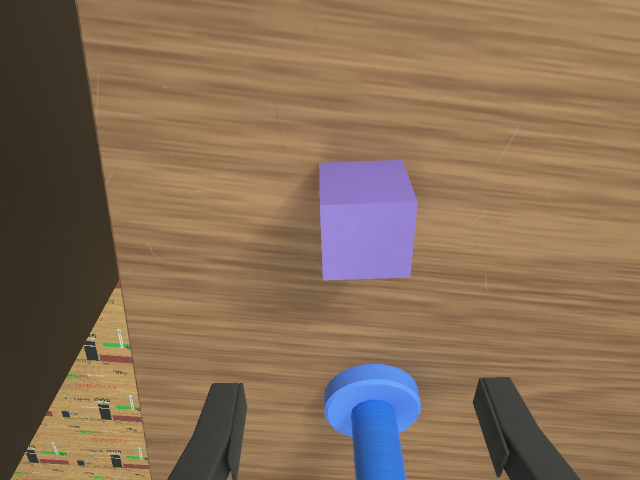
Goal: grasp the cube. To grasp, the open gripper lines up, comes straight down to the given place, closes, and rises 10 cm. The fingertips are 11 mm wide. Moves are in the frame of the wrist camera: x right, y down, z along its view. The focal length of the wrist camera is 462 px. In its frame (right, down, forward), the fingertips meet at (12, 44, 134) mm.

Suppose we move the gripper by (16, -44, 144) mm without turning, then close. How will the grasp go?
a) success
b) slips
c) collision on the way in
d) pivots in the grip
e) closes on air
a
